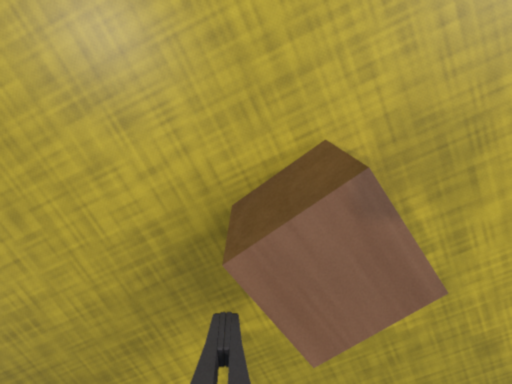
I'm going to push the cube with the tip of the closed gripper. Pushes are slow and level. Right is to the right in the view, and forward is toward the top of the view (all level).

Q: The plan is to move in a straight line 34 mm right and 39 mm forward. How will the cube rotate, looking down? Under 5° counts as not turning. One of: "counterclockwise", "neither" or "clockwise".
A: clockwise
